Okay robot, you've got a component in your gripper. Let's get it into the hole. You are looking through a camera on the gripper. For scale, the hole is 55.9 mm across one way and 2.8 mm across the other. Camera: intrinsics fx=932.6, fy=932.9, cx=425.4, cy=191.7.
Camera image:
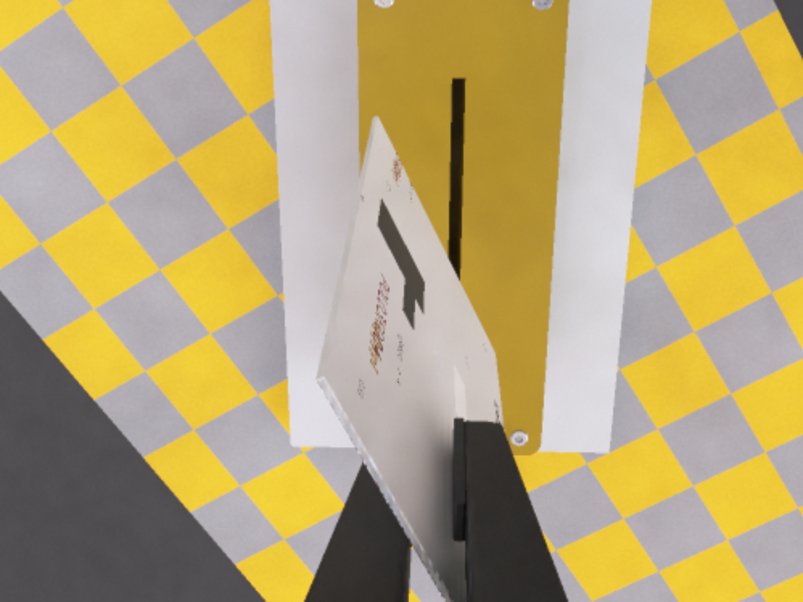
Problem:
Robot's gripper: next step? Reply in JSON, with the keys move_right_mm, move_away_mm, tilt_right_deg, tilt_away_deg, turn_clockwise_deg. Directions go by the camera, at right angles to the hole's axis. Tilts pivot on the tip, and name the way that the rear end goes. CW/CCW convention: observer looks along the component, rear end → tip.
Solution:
{"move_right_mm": 3.8, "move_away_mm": 3.3, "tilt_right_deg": -1, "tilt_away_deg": -1, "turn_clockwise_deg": 25}
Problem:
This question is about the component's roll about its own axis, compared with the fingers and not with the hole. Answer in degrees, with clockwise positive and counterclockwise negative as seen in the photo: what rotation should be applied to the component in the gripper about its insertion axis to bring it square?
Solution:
+25°
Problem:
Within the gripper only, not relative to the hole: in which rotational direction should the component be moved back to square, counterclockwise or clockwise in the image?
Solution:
Clockwise
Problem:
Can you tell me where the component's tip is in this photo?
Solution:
(437, 240)
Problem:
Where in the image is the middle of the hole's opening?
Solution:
(455, 203)
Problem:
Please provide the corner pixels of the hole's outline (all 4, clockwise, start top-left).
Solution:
(451, 77), (465, 78), (459, 317), (446, 317)
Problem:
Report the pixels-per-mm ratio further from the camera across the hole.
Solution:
4.3
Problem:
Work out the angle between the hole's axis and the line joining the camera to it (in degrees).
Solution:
21
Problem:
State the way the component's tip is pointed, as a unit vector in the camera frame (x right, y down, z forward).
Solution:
[0.01, -0.36, 0.93]
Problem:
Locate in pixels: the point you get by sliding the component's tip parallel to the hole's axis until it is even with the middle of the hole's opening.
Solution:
(438, 189)
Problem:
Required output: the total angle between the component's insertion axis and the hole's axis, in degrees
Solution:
1
